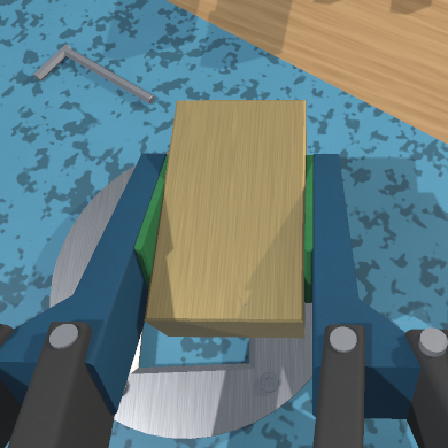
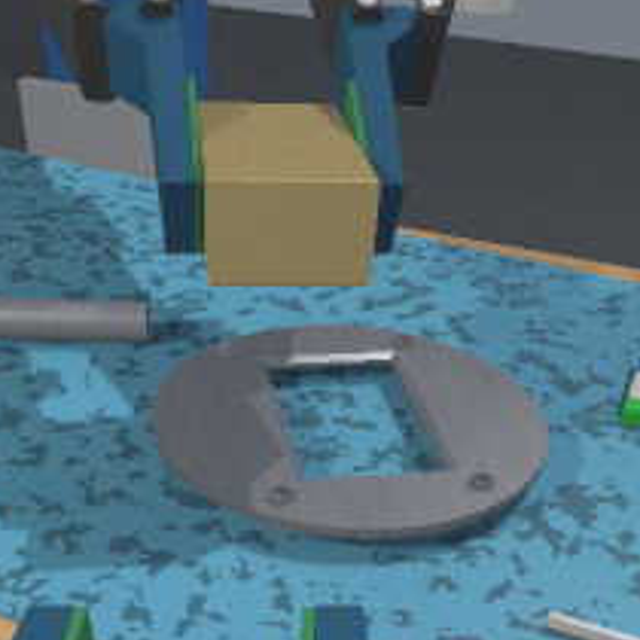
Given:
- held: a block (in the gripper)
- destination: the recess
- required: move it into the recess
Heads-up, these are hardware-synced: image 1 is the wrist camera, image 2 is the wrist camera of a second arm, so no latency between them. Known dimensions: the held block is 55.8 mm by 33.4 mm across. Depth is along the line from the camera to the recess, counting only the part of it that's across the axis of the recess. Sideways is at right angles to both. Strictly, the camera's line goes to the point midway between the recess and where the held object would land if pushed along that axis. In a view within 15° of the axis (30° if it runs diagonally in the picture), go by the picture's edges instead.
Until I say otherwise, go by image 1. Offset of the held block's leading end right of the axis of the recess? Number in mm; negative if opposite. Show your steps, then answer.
Bottom at (243, 229), recess at (197, 275)
Gap along the axis ≈ 44.3 mm
Pushed straight in, it lands at (258, 276)
Its miss has a component of 53.9 px right
Scale that way ≈ 2.96 px/mm
Offset = 53.9 / 2.96 = 18.2 mm
Final answer: 18.2
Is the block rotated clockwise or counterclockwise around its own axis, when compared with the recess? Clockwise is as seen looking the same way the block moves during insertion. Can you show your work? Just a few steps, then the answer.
Across its bottom, its midline runs from (183, 229) to (304, 230)
Matched to the recess, that would run from (183, 232) to (303, 227)
So it's rolled about 3° clockwise
Final answer: Clockwise
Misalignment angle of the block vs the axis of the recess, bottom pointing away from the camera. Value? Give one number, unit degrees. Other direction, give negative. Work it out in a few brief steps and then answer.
Bottom at (243, 229)
20 mm back along its center line: (233, 199)
If it were straight, that would be at (233, 199)
The difference has a component of 0.4 px towards the camera
At about 3.87 px/mm, that's 0.4 / 3.87 = 0.1 mm
Its rear end leans asin(0.1 / 20) = 0° that way
Final answer: 0
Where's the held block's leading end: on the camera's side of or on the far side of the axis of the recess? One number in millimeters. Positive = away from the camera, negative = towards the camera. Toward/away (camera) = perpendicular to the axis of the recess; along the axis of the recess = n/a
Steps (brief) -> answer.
Image 1: bottom at (243, 229), recess at (197, 275)
Image 2: bottom at (276, 237), recess at (351, 409)
Let g be the gap along the axis, d the offset away from image 1's camera, and s the offset to the right in image 1
s ≈ 18.2 mm
In image 1 it looks 2.9 mm out along the axis: 0.34 g + 0.93 d - 0.14 s = 2.9
In image 2 it looks 36.4 mm out along the axis: 0.87 g - 0.36 d - 0.33 s = 36.4
Solving: g = 44.4 mm, d = -10.4 mm
Final answer: -10.4
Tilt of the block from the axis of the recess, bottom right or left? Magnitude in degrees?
1° right
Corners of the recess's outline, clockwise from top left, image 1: (154, 201), (250, 197), (248, 362), (136, 367)
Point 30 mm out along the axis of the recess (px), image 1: (178, 247)
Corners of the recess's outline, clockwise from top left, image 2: (266, 360), (390, 355), (448, 466), (303, 475)
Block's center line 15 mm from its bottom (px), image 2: (278, 166)
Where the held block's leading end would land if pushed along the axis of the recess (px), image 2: (271, 411)
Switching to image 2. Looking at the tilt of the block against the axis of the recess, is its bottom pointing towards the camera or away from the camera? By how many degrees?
1° towards
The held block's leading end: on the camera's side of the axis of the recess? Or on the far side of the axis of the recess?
Camera's side
